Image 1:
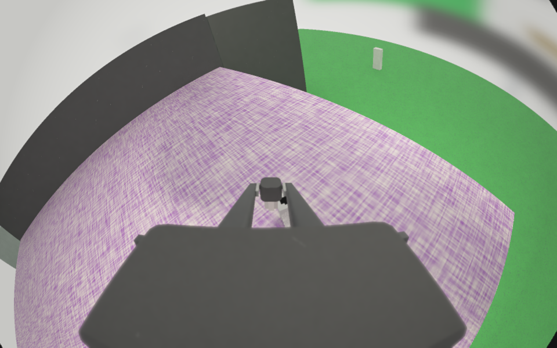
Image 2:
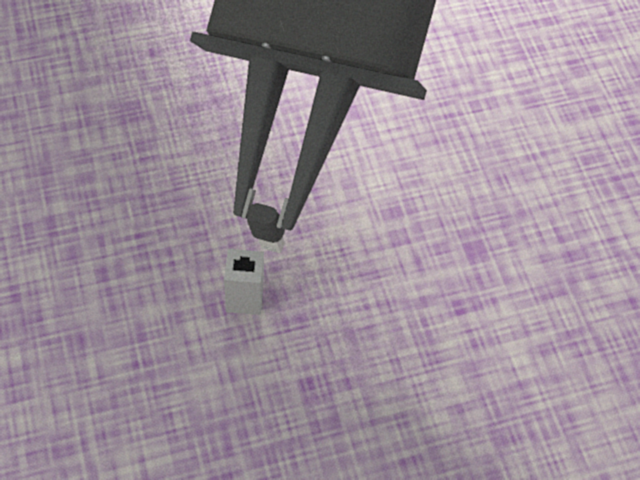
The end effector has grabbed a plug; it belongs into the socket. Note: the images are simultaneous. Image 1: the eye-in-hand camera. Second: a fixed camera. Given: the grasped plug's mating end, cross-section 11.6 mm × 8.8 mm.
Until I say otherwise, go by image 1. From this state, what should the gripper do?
Swing the plug's upper end 11.3 deg left, pivoting on its tip. Roll it 18.4 deg counterclockwise, as seen from its upper end. Shift the plug 15 mm right and 9 mm to the far side. Then guide it straight in.

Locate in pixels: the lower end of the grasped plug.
(271, 205)

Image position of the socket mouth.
(285, 199)

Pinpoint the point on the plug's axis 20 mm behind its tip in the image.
(271, 192)

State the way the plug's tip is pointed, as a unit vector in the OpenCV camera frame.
[0.00, 0.68, 0.74]

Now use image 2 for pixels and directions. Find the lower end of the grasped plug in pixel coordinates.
(273, 246)

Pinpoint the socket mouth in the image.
(244, 265)

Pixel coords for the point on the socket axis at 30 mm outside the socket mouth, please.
(243, 239)

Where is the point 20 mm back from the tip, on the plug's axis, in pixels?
(266, 227)

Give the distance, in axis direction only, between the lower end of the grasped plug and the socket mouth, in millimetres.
11 mm

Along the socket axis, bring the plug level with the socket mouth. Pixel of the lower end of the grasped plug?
(273, 255)

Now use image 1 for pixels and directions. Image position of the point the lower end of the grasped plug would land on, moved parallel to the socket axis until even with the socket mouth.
(273, 211)
